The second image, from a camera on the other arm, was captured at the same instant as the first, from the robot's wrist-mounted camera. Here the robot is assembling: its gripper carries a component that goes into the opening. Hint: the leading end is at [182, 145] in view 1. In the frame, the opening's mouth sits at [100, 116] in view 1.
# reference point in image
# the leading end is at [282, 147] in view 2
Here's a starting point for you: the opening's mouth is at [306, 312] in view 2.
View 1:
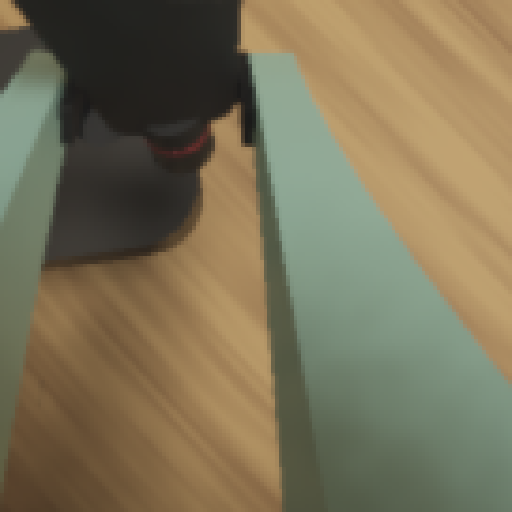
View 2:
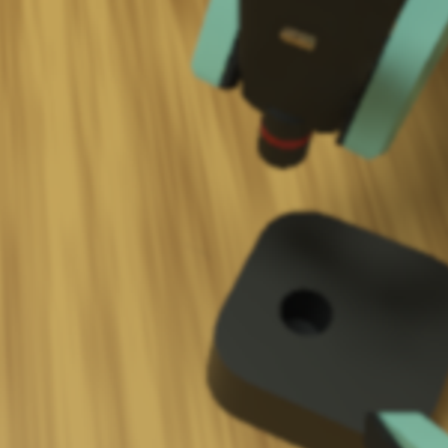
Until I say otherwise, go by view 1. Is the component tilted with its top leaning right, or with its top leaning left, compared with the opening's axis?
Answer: left

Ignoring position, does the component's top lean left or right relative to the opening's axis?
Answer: left

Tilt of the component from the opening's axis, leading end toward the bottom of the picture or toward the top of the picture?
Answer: down

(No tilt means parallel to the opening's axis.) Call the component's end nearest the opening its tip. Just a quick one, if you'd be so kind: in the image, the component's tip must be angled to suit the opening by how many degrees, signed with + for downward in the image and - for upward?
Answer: -10°

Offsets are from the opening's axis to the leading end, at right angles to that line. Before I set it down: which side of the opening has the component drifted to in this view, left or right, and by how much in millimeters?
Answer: Right, 14 millimeters

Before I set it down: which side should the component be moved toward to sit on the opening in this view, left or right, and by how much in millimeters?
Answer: Left, 14 millimeters

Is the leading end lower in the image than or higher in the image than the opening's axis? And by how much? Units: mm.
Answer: lower, 9 mm

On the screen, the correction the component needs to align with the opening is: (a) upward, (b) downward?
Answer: (a) upward
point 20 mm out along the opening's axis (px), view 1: [78, 84]
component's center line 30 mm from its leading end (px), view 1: [146, 38]
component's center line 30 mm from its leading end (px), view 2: [308, 26]
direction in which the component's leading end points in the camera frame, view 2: [0.06, 0.34, 0.94]
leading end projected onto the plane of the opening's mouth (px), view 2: [261, 234]
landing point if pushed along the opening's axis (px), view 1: [193, 174]

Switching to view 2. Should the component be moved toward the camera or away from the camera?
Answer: toward the camera
